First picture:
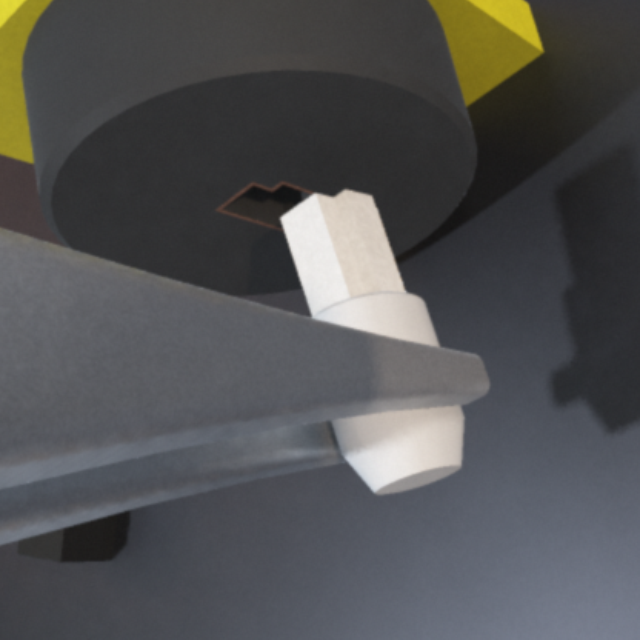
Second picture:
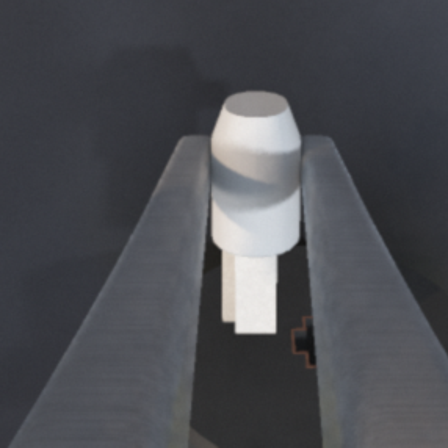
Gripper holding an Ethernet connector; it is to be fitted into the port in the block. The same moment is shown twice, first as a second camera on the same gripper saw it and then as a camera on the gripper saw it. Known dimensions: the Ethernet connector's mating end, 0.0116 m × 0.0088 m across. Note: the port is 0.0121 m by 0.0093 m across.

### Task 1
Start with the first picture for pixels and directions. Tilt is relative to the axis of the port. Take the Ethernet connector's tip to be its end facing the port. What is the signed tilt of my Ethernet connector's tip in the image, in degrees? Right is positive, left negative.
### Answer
-5°
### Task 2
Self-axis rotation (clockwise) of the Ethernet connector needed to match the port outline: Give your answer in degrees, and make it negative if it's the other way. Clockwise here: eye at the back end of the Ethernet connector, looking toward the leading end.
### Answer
-1
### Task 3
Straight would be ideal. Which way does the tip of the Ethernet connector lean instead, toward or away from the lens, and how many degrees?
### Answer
Toward the lens, 6°
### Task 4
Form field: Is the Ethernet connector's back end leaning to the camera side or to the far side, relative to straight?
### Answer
The back end leans 6° to the far side.
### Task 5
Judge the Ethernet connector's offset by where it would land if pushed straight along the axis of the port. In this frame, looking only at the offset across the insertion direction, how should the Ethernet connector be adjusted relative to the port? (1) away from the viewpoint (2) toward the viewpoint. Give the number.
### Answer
1
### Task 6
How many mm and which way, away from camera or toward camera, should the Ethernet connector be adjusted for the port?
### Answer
10.5 mm away from the camera.
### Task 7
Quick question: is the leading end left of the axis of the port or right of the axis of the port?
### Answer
right
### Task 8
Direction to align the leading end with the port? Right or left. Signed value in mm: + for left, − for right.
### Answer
7.5
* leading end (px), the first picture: (329, 211)
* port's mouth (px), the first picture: (271, 208)
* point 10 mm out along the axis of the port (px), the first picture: (285, 270)
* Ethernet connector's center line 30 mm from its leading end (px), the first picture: (399, 421)
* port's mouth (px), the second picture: (327, 340)
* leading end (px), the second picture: (255, 314)
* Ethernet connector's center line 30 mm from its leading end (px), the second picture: (255, 150)
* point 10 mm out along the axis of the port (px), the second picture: (328, 294)
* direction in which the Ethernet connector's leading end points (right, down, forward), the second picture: [0.00, 0.97, 0.25]
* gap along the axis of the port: 8.1 mm
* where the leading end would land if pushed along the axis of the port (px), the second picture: (255, 352)
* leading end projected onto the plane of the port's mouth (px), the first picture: (317, 159)
